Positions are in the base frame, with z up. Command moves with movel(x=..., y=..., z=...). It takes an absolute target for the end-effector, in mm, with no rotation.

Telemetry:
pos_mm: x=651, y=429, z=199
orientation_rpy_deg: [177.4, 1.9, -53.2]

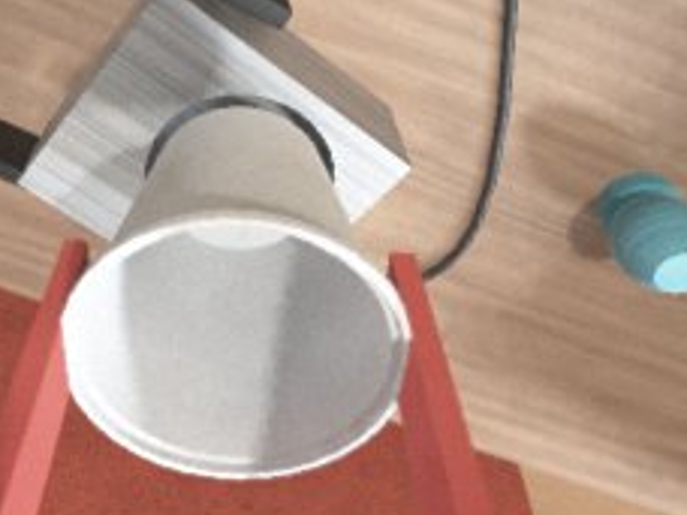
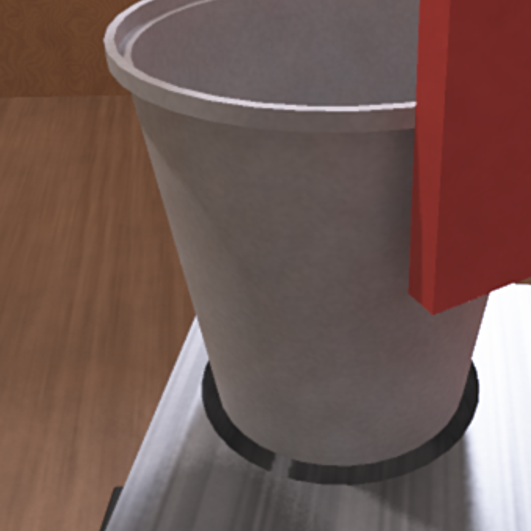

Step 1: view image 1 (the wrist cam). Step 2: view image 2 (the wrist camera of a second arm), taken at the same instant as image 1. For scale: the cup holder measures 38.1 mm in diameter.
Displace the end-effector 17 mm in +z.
movel(x=651, y=429, z=216)
